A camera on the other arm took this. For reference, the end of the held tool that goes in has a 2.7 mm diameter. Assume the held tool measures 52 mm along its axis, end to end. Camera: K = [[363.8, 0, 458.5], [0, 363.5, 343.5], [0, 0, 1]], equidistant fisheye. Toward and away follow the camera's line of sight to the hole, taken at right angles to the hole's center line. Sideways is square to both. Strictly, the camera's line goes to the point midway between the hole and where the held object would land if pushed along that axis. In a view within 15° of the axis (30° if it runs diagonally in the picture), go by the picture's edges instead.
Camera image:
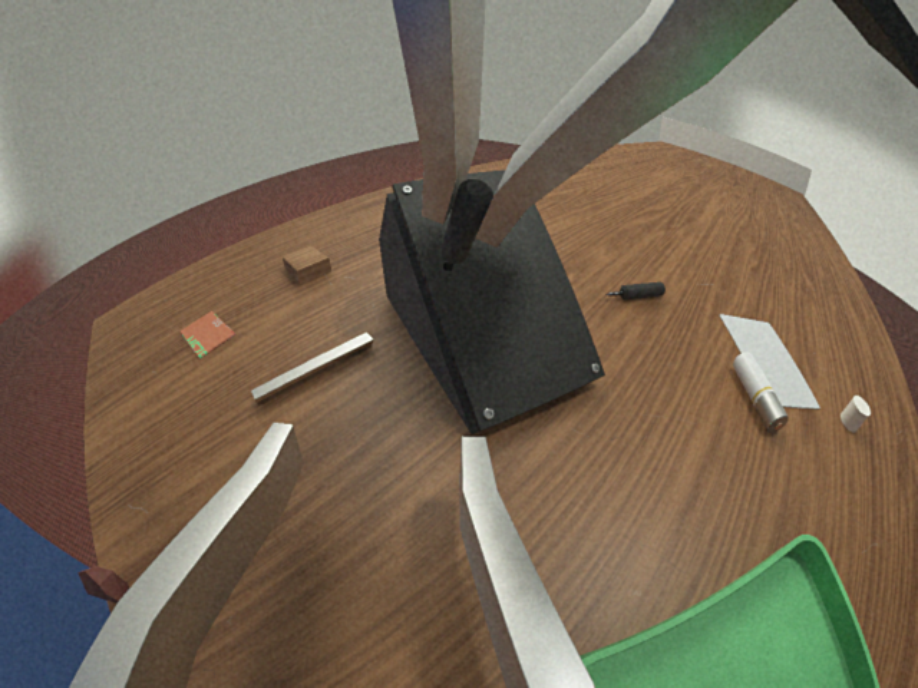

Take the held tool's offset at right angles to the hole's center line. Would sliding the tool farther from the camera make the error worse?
No
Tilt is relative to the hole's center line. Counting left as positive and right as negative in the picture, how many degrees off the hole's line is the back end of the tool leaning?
6°
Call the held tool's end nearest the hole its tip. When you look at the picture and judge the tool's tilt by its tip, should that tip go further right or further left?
The tip should go further left.
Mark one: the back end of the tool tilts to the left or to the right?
left
